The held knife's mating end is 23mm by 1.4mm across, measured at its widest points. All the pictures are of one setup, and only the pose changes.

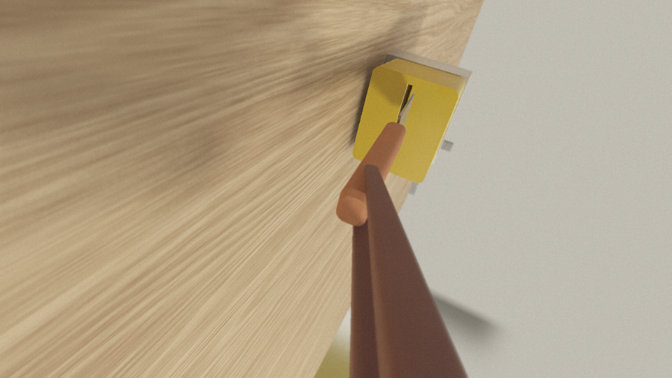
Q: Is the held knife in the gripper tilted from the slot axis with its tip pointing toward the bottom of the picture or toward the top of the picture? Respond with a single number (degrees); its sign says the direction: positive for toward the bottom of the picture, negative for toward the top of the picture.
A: -2
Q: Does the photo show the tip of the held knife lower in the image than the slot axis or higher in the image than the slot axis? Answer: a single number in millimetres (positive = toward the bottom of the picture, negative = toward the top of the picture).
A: +1.3
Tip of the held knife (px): (410, 106)
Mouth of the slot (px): (404, 102)
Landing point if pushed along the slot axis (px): (412, 104)
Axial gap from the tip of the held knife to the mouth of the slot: 6.7 mm

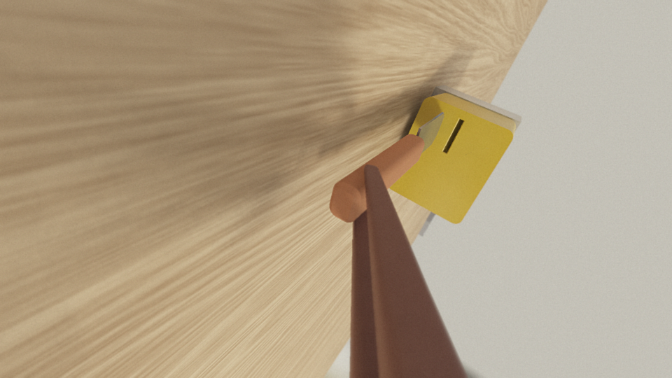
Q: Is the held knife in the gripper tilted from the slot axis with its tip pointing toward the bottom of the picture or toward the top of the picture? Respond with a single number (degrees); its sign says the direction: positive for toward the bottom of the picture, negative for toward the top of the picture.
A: -4
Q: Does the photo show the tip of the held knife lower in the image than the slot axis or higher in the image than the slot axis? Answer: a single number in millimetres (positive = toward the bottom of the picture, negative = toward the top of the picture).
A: -6.4
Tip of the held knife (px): (439, 126)
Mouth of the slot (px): (452, 136)
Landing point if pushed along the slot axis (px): (440, 126)
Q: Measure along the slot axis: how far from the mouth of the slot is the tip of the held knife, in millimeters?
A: Can't tell exactly when looking along the axis: probably 0 to 14 mm. A side view would help.

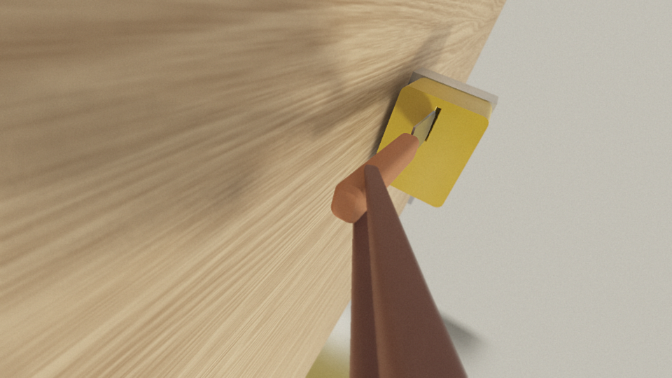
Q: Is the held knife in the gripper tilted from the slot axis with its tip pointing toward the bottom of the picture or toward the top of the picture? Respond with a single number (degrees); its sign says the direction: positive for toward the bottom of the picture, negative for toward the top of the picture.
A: +1
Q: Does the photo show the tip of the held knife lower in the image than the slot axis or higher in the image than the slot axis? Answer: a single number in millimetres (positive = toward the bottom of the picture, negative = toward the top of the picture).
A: 0.0
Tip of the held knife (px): (431, 124)
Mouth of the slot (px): (431, 124)
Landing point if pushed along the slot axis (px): (431, 124)
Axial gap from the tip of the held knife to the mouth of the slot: 0.3 mm

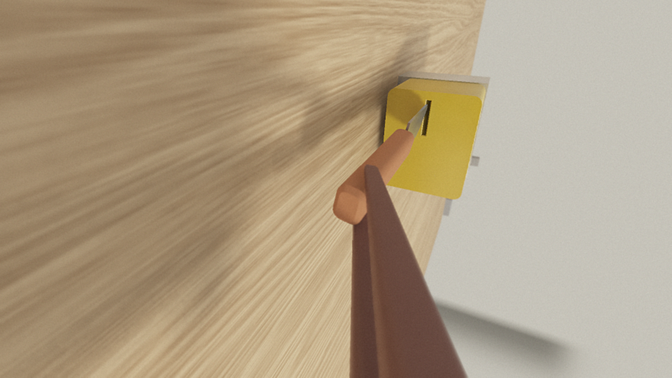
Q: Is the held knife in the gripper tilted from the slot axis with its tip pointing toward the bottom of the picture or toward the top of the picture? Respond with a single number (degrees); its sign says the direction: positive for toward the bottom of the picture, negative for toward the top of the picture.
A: 0
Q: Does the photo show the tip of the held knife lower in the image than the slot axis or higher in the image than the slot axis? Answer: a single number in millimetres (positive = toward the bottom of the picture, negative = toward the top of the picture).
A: -0.2
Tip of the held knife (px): (423, 117)
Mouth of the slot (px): (426, 118)
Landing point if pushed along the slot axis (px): (423, 117)
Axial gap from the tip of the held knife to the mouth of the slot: 0.1 mm

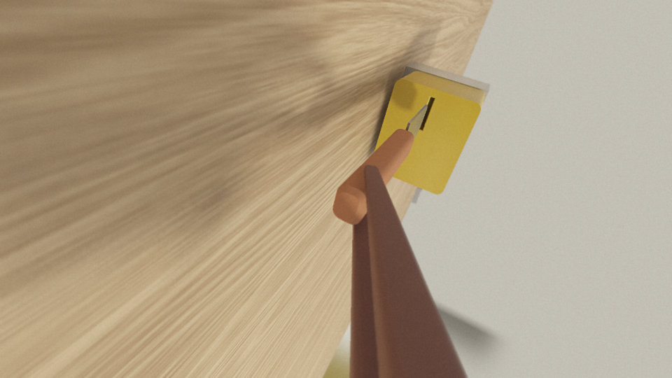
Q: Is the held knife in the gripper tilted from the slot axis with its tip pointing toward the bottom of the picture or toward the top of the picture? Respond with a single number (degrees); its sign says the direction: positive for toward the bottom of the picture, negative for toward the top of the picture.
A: 0
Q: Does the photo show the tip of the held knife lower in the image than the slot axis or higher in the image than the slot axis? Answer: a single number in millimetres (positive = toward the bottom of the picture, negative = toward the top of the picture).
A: 0.0
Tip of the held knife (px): (423, 117)
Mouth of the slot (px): (426, 114)
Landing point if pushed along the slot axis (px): (426, 114)
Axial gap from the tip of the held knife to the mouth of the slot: 11.4 mm

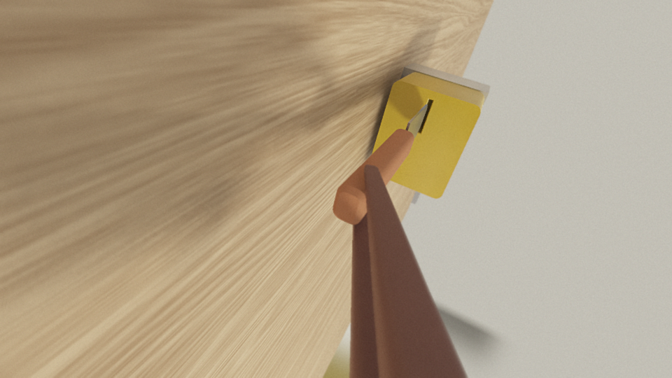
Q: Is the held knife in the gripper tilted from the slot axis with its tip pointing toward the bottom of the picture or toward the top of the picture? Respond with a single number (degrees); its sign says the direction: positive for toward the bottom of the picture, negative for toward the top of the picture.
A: 0
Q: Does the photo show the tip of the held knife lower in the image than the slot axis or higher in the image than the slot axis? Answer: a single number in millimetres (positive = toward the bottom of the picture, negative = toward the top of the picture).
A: -0.1
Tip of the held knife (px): (423, 117)
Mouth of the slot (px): (424, 116)
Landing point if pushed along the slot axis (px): (424, 116)
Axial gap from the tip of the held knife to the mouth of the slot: 4.0 mm
